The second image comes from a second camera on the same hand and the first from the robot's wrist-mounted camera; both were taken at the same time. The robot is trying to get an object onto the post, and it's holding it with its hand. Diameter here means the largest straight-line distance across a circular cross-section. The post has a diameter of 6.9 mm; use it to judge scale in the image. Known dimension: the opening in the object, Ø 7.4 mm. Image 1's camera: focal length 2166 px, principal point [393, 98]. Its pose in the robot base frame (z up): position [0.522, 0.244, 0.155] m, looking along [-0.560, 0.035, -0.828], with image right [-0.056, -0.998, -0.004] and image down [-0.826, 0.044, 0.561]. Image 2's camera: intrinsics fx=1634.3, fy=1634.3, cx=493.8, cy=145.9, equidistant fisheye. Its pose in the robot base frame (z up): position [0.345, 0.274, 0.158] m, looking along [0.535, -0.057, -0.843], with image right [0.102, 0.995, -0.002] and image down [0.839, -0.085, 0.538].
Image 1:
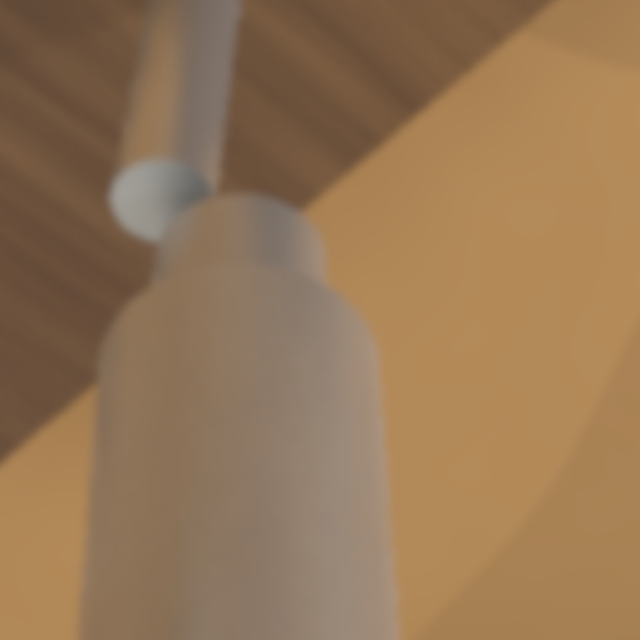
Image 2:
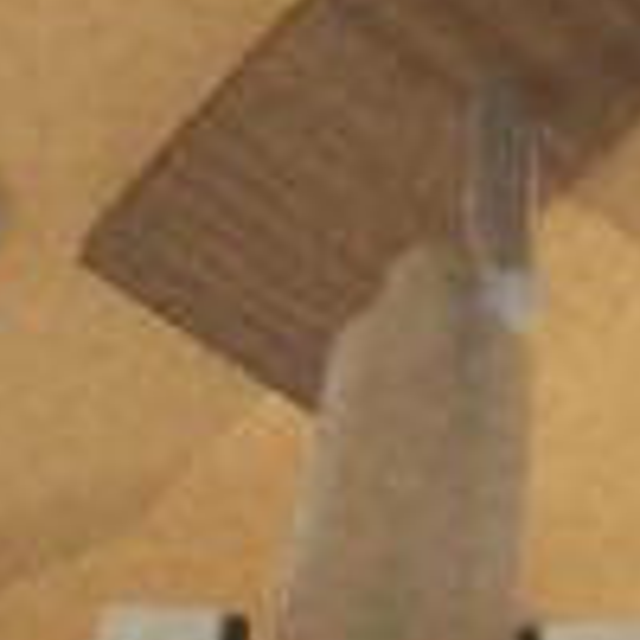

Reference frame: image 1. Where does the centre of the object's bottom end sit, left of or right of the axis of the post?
right
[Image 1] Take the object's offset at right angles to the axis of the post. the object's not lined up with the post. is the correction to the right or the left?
to the left
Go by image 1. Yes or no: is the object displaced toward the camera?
No
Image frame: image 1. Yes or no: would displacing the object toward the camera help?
Yes
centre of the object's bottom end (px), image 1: [240, 258]
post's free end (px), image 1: [163, 201]
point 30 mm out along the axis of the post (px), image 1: [113, 528]
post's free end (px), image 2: [503, 300]
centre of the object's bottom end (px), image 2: [444, 294]
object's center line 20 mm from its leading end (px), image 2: [423, 446]
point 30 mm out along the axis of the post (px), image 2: [504, 538]
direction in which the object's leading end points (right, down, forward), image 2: [0.06, -0.53, 0.84]
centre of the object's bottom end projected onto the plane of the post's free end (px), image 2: [445, 277]
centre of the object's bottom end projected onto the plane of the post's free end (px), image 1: [242, 235]
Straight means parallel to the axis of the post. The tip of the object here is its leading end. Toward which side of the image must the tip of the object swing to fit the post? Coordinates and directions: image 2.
Left
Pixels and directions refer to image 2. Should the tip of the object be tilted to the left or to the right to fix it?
The tip should be tilted to the left.
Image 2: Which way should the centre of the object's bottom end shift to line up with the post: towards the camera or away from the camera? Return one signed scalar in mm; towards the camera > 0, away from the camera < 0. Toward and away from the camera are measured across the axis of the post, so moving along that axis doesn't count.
-3
